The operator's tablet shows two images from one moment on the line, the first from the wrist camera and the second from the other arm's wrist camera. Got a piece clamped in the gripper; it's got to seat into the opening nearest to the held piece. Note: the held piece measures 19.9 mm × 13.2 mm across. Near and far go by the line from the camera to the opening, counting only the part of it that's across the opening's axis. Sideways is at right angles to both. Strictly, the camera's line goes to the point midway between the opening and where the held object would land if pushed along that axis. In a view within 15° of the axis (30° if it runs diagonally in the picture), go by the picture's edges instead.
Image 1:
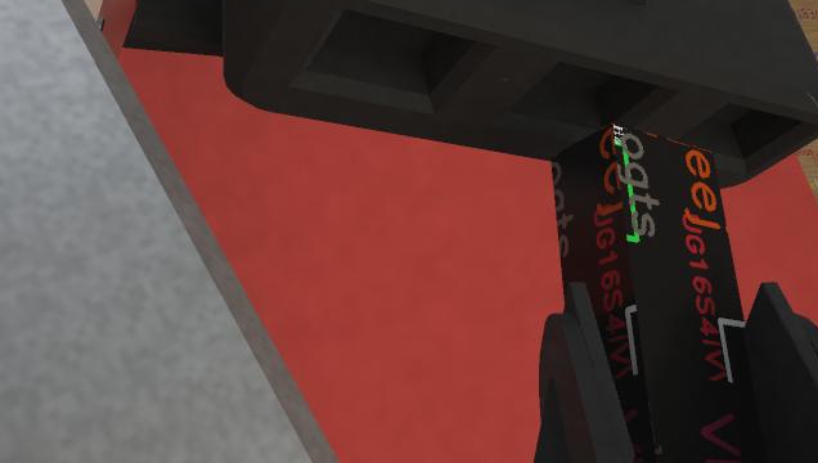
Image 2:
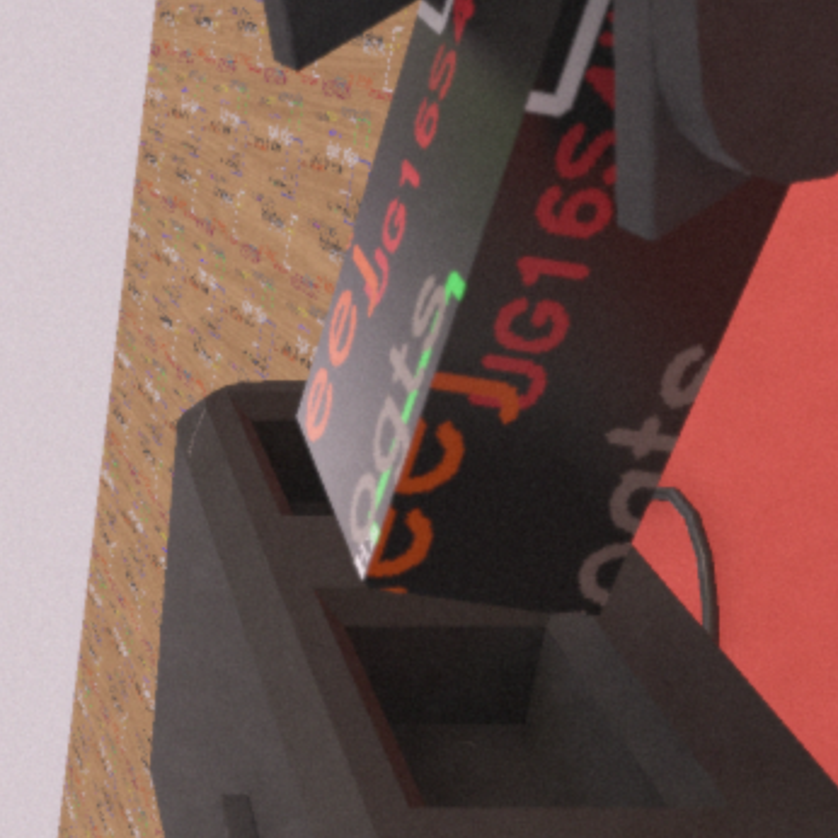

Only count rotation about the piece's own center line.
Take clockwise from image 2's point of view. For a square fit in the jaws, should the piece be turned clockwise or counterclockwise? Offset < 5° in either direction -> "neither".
counterclockwise
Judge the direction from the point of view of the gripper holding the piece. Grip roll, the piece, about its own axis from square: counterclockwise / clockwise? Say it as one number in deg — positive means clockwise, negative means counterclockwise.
28
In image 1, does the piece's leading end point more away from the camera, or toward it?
away
